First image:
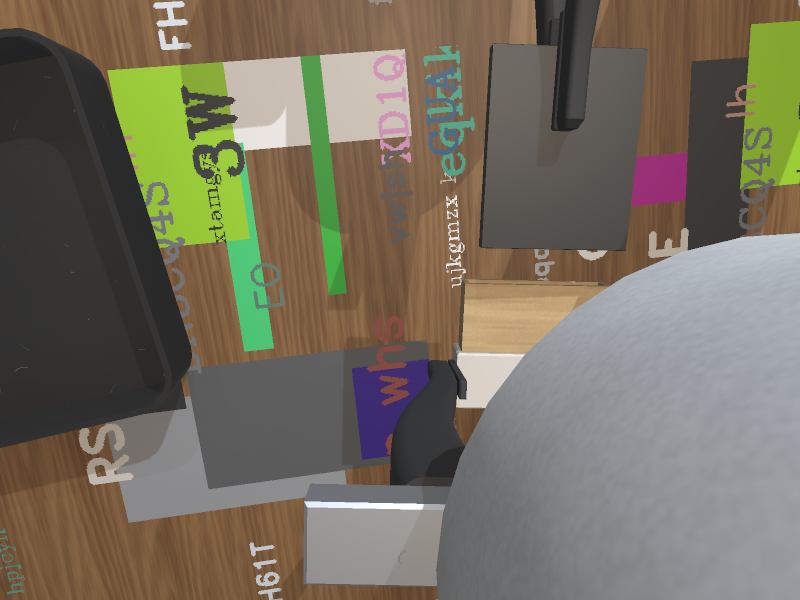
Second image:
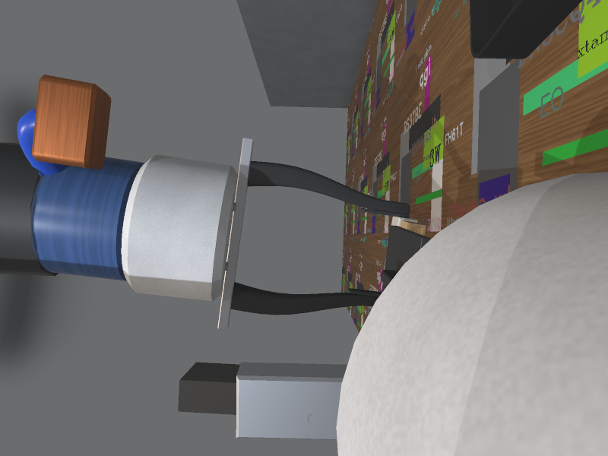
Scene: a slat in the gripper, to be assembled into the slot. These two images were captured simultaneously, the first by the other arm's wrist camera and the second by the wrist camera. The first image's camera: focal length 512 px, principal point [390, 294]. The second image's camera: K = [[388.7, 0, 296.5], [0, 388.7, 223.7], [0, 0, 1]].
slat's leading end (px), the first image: [551, 248]
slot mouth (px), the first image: [535, 282]
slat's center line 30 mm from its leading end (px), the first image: [560, 138]
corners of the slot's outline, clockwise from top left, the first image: [468, 279], [598, 282], [604, 285], [470, 282]
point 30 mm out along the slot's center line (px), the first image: [543, 185]
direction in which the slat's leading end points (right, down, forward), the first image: [-0.02, 0.98, 0.19]
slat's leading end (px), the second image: [388, 264]
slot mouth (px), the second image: [411, 265]
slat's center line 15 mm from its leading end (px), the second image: [395, 270]
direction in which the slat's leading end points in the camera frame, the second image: [0.01, -0.09, 1.00]
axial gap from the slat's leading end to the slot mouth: 12.6 mm
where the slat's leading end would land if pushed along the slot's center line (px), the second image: [384, 260]
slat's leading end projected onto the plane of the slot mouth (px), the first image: [547, 292]
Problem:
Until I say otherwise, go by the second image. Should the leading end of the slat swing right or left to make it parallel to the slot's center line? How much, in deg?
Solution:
right, 2°
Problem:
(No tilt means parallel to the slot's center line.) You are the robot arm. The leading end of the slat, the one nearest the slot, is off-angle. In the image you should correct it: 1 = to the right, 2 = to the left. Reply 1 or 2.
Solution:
1
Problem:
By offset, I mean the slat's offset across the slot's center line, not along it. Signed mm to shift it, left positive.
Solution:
-14.6 mm
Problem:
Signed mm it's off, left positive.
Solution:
14.6 mm
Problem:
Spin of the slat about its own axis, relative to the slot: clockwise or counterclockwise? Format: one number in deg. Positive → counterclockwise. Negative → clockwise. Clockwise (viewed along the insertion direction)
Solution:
2
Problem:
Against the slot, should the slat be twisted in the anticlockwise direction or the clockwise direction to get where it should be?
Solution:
clockwise
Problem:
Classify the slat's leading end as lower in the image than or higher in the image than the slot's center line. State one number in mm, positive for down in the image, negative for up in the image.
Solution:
-2.6
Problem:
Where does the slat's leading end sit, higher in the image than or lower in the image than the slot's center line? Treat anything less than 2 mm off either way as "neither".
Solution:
higher
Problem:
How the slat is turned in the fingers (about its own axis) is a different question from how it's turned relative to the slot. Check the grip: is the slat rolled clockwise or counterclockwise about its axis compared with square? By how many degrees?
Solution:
clockwise, 5°
